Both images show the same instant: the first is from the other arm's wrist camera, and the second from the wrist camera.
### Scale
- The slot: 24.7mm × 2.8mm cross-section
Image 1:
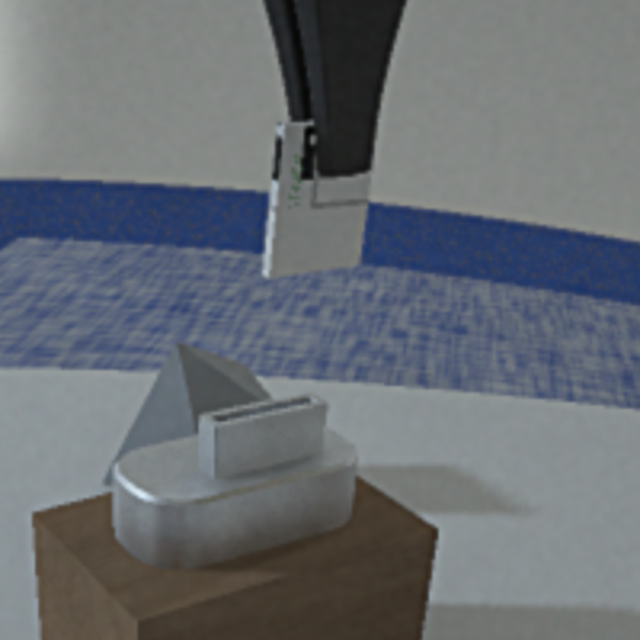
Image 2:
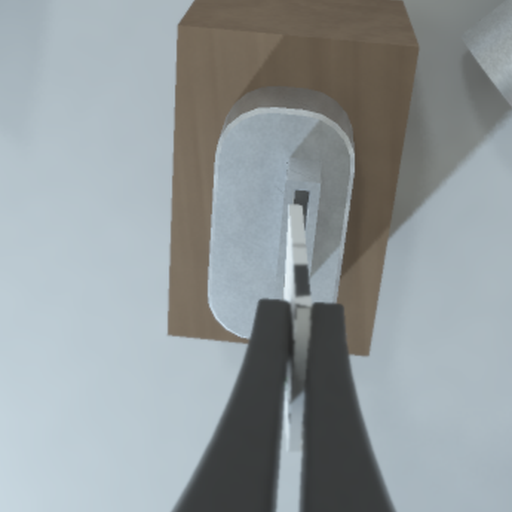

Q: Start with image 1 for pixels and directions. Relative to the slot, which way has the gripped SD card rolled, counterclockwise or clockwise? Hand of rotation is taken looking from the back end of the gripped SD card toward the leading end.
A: counterclockwise
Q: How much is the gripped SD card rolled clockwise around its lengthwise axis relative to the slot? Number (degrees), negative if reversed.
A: -3
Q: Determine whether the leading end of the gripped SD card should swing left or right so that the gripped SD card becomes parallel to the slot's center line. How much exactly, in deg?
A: right, 2 deg
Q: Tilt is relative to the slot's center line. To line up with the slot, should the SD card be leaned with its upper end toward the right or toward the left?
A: Its upper end should be leaned toward the left.
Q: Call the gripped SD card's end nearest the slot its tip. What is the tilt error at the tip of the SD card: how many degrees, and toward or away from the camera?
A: 3° away from the camera
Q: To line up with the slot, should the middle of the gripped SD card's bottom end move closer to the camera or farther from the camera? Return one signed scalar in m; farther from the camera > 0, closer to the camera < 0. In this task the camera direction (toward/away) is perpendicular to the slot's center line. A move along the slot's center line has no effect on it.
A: -0.0067
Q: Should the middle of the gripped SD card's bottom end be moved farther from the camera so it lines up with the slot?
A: no
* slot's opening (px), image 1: [265, 408]
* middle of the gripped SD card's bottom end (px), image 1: [312, 270]
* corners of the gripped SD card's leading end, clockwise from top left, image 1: [262, 275], [353, 262], [359, 266], [268, 278]
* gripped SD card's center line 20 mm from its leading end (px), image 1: [323, 178]
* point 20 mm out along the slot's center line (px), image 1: [270, 319]
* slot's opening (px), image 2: [296, 247]
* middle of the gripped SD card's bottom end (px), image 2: [291, 270]
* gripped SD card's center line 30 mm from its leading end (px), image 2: [298, 374]
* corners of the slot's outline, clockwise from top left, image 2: [295, 190], [309, 191], [297, 301], [283, 299]
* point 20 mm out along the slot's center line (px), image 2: [292, 296]
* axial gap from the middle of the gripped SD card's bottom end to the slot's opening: 0.0293 m
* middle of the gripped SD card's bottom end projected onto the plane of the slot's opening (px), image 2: [297, 199]
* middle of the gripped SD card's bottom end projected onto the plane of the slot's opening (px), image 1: [302, 399]
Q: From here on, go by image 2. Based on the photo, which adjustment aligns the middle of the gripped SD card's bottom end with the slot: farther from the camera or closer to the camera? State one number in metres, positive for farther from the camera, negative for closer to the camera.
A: 0.0104
